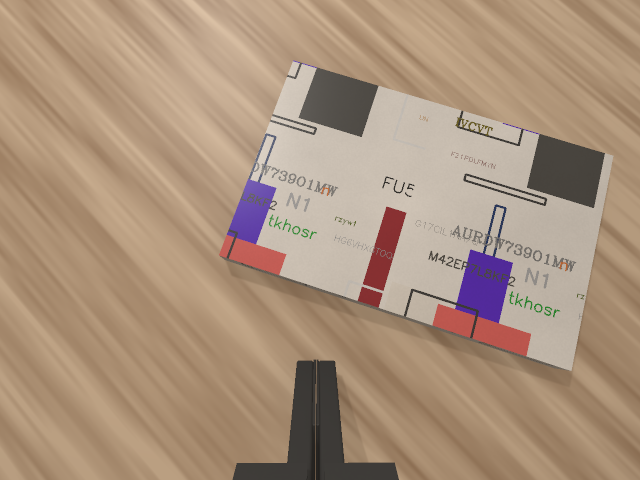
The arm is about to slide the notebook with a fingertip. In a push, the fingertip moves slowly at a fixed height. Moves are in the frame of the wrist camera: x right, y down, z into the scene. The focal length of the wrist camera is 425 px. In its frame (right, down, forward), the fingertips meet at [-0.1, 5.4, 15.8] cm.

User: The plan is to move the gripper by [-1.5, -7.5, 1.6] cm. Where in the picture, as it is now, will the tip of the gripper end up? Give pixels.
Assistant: [279, 190]

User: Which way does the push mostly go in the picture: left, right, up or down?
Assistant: up

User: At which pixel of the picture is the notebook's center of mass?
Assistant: [418, 208]

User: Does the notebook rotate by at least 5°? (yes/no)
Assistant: yes
